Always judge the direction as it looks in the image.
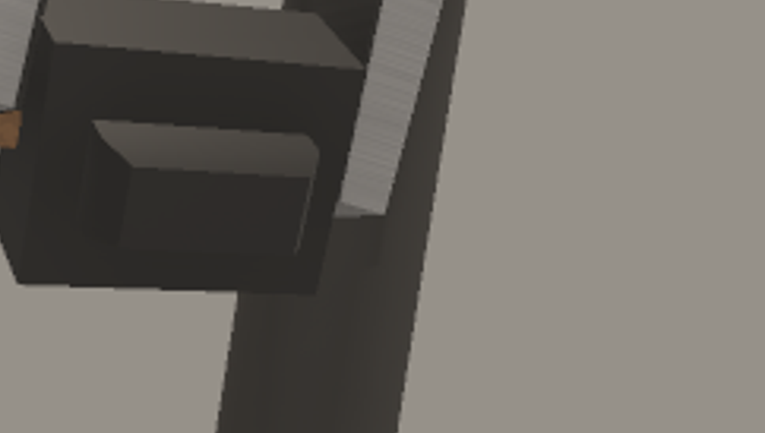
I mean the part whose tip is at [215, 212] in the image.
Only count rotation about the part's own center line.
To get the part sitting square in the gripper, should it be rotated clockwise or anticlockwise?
clockwise
